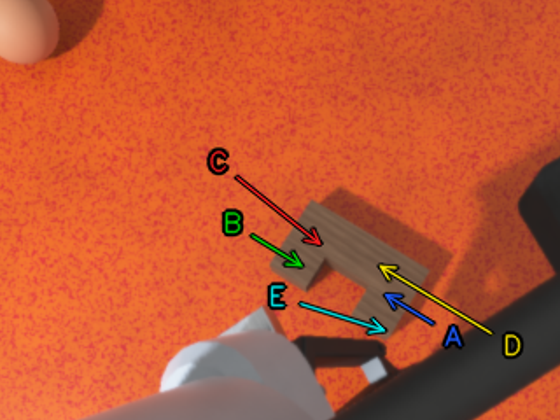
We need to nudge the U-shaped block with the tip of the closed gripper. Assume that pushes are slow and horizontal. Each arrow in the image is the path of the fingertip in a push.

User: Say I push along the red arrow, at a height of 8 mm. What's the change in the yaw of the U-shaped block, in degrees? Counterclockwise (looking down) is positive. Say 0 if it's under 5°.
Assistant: 0
